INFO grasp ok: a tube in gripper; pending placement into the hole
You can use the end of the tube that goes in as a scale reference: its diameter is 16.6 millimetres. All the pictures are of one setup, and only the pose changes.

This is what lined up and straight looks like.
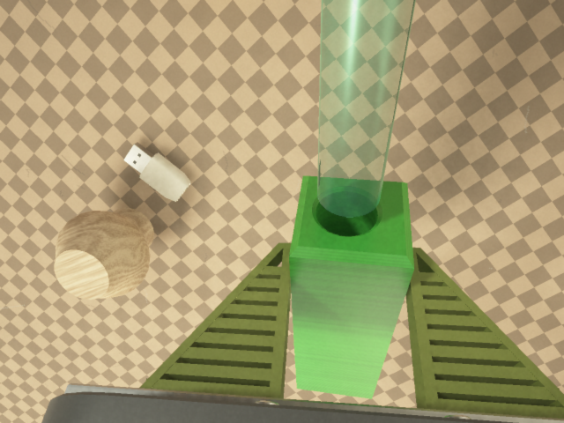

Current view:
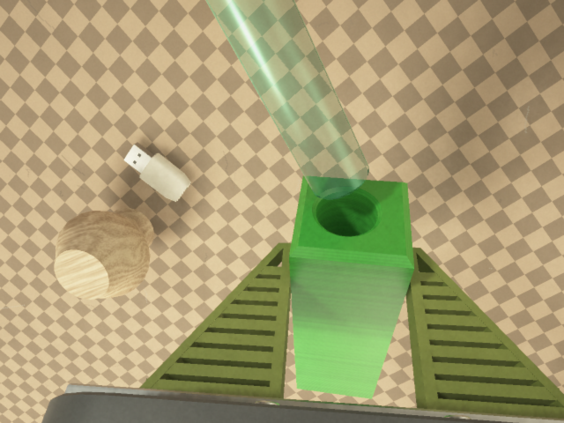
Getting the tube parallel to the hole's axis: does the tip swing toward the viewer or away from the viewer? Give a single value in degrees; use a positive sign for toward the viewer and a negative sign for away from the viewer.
-7

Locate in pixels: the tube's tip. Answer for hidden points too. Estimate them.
(341, 181)

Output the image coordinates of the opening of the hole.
(346, 210)

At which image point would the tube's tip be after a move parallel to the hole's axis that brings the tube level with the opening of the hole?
(340, 196)

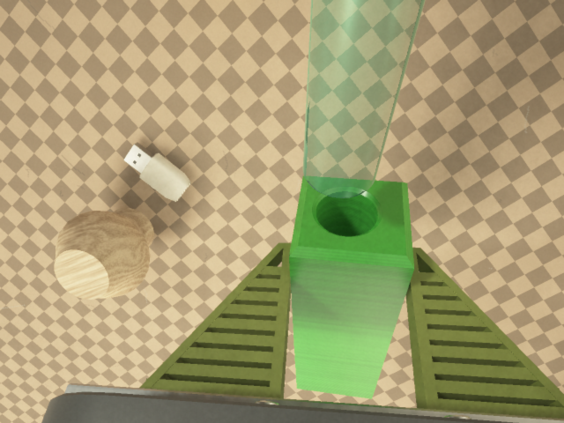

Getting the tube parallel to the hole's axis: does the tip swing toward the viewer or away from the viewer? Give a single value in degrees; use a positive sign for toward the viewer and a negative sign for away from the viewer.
8

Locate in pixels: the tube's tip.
(338, 171)

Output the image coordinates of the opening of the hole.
(346, 210)

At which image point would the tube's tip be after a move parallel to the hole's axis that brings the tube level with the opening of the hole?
(334, 230)

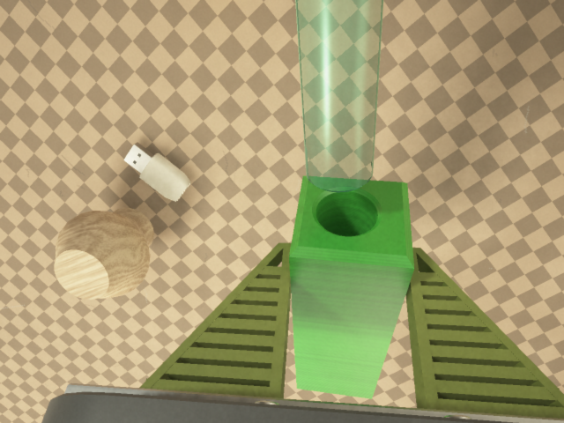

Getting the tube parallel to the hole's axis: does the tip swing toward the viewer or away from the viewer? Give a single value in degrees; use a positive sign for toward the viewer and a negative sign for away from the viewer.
-8

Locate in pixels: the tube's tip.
(339, 174)

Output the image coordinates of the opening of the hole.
(346, 210)

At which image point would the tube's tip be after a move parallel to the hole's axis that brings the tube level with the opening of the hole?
(336, 212)

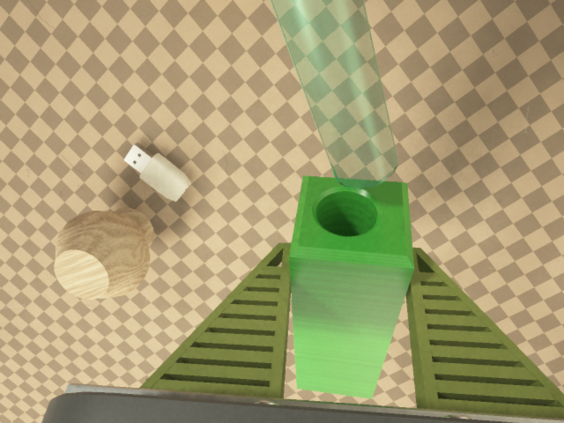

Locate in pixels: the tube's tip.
(366, 168)

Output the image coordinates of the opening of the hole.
(346, 210)

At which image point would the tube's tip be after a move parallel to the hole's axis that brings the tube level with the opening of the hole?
(361, 201)

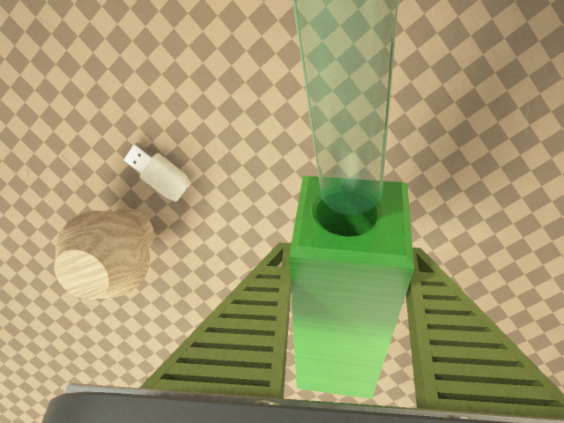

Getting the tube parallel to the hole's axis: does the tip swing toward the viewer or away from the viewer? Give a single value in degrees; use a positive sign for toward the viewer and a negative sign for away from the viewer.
12

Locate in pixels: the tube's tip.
(351, 190)

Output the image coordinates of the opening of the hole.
(346, 210)

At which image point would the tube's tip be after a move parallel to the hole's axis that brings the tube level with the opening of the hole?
(349, 203)

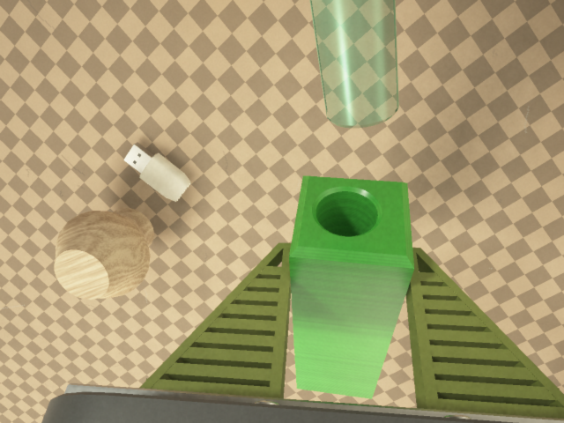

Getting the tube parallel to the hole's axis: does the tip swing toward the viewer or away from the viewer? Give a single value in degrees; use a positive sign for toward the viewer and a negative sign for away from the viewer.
-9

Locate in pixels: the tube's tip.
(362, 113)

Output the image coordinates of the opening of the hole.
(346, 210)

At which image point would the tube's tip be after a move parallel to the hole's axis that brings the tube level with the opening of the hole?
(352, 198)
